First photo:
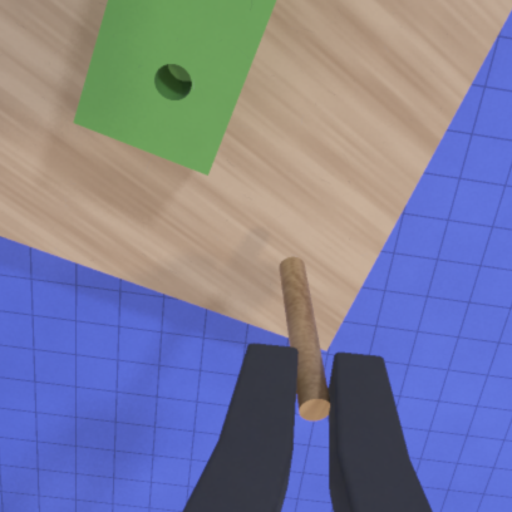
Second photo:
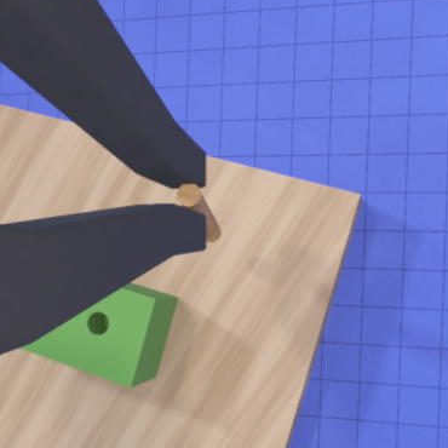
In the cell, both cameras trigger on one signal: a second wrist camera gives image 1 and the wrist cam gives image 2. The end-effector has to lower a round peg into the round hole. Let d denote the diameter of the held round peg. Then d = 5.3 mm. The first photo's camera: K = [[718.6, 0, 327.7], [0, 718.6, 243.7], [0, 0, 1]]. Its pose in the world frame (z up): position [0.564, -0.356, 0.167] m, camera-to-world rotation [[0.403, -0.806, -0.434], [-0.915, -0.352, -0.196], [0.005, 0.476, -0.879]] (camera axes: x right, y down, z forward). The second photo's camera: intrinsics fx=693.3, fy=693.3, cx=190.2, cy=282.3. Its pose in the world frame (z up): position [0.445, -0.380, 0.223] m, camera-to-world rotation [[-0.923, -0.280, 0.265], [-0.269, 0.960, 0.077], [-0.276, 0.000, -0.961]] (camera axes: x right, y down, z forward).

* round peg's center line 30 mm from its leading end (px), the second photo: (194, 203)
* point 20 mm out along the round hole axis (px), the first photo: (149, 118)
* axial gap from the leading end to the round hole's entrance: 2 mm
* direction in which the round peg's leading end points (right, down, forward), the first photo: [-0.14, -0.58, 0.80]
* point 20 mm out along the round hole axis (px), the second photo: (67, 327)
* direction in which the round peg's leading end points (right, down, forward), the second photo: [0.16, 0.15, 0.98]
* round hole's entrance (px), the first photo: (173, 82)
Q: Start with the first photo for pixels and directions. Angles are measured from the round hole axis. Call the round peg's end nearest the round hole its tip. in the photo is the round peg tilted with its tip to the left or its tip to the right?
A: left
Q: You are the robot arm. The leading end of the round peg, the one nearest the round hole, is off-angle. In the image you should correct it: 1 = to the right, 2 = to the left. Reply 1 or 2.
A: 1
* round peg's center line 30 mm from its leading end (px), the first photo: (309, 375)
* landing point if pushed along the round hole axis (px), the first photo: (292, 261)
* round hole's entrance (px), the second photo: (98, 323)
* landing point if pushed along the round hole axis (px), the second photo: (213, 233)
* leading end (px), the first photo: (292, 267)
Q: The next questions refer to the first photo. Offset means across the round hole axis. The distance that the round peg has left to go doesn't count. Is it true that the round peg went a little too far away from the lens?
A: Yes
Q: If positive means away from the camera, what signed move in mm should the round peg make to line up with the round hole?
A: -30 mm
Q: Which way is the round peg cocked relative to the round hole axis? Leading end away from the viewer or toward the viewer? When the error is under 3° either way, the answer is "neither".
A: toward
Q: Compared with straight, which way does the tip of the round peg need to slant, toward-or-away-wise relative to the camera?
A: Away from the camera
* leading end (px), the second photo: (211, 232)
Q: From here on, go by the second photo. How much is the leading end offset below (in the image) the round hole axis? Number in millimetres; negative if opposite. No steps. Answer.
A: -26
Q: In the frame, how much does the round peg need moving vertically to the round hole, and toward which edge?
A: 26 mm, toward the bottom edge
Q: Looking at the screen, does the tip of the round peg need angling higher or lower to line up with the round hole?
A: Higher
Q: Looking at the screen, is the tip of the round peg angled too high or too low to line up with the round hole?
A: Too low
